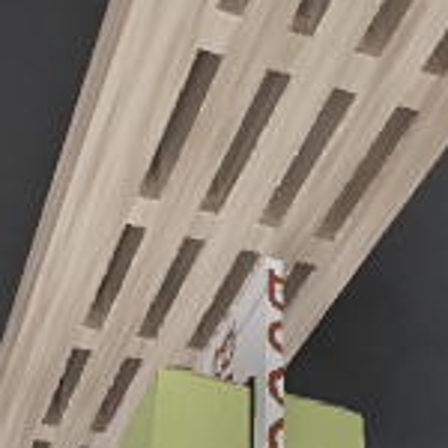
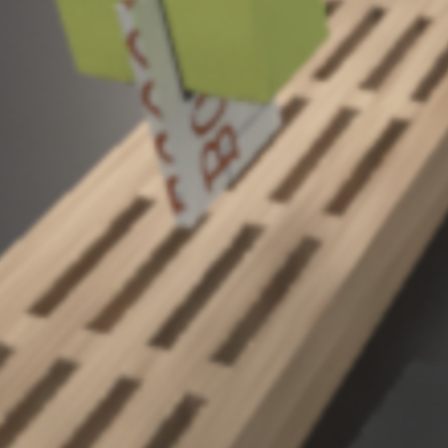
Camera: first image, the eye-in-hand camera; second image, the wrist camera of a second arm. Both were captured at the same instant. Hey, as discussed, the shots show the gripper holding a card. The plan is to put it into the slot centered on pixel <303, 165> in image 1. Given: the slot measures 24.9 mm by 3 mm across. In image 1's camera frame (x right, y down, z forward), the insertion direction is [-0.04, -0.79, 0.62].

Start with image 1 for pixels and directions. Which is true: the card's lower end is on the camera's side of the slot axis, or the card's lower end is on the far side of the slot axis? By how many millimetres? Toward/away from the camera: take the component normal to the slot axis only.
far side, 17 mm
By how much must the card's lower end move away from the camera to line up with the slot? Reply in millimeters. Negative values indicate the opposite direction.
-17
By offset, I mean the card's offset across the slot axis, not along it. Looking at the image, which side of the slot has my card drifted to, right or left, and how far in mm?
Left, 10 mm
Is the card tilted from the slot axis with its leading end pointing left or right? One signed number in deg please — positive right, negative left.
4
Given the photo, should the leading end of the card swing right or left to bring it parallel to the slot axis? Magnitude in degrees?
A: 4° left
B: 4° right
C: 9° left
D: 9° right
A
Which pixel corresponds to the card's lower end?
(240, 312)
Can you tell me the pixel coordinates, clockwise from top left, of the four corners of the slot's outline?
(334, 89), (357, 95), (276, 230), (256, 225)
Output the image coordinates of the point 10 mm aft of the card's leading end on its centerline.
(238, 372)
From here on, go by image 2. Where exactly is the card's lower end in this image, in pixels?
(231, 172)
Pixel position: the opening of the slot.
(316, 152)
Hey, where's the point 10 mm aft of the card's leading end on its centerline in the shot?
(217, 110)
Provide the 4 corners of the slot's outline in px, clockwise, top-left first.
(343, 106), (360, 110), (286, 203), (266, 198)
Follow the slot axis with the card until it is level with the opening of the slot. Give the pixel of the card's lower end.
(240, 229)
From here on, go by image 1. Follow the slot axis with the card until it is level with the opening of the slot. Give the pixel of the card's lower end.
(237, 257)
